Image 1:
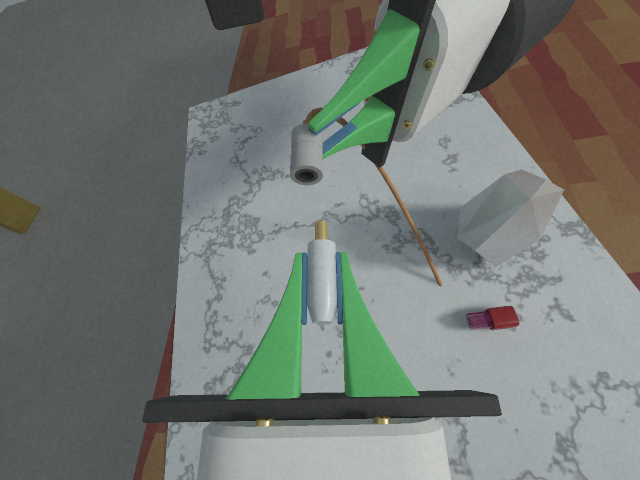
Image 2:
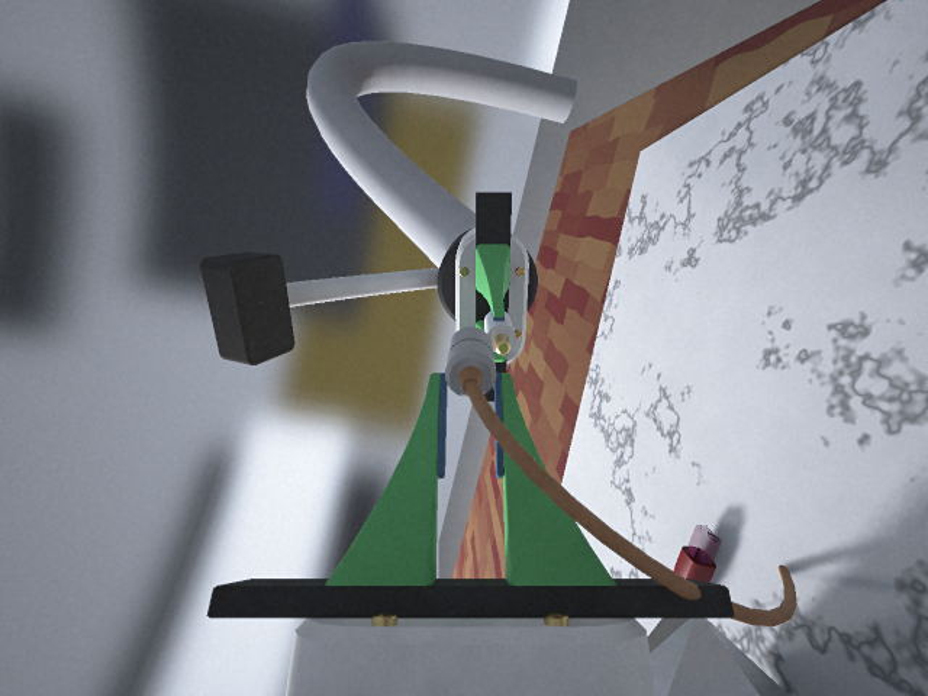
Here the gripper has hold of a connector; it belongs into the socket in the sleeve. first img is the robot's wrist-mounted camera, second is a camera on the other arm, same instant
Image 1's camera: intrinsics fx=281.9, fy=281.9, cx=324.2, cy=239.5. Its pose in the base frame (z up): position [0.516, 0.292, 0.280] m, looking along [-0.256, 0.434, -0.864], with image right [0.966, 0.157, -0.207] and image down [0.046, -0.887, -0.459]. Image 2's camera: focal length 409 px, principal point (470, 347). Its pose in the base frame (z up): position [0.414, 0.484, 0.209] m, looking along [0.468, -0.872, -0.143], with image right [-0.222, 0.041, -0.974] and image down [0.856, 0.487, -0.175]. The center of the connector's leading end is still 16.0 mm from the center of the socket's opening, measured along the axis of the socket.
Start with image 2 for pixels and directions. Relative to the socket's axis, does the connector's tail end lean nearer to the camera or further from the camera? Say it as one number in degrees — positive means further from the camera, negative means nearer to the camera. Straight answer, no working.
0
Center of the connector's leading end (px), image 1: (321, 222)
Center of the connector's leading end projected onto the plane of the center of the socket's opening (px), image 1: (320, 191)
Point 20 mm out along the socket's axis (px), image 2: (470, 329)
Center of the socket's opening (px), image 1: (306, 175)
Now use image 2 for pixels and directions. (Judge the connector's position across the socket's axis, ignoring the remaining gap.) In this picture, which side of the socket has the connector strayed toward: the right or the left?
It has strayed toward the right.
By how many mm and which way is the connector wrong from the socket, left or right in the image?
11 mm right
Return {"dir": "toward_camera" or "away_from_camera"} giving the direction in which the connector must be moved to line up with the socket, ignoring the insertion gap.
{"dir": "toward_camera"}
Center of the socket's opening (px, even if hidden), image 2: (470, 347)
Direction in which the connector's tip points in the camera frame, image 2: [0.00, 0.33, -0.94]
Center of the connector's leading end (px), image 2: (503, 348)
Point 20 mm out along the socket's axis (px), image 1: (305, 217)
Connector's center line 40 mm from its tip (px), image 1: (322, 314)
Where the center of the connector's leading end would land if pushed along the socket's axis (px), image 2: (506, 364)
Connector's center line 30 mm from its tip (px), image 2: (498, 325)
